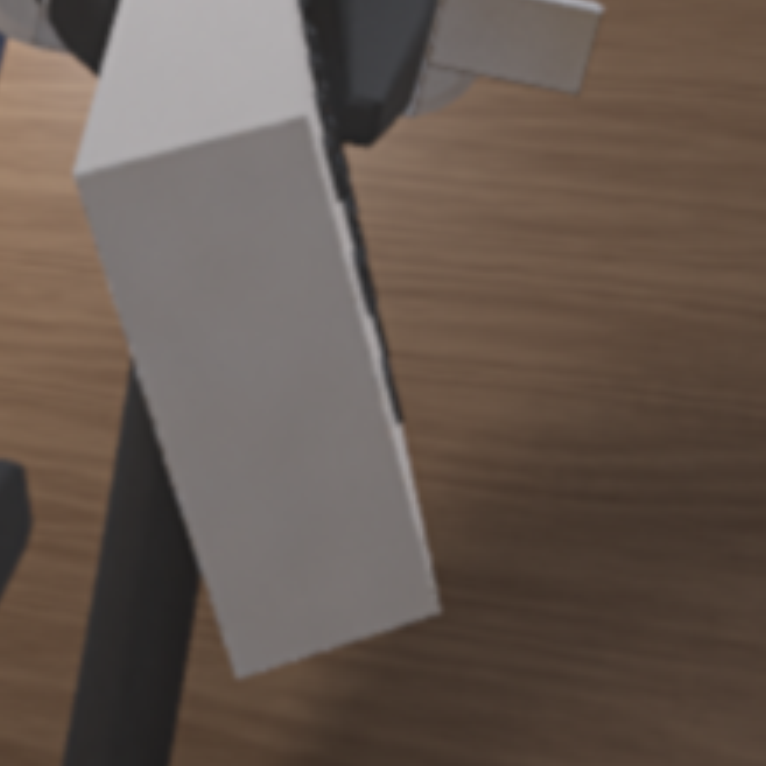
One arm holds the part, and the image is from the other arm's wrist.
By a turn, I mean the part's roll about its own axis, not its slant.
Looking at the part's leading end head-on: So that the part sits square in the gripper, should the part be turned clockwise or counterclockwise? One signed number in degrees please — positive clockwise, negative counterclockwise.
+27
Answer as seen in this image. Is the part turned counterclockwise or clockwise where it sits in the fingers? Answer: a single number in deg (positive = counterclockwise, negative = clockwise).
+27
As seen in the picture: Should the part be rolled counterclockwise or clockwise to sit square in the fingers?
Clockwise
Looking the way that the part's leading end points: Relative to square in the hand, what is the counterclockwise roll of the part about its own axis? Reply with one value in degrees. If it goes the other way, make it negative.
-27
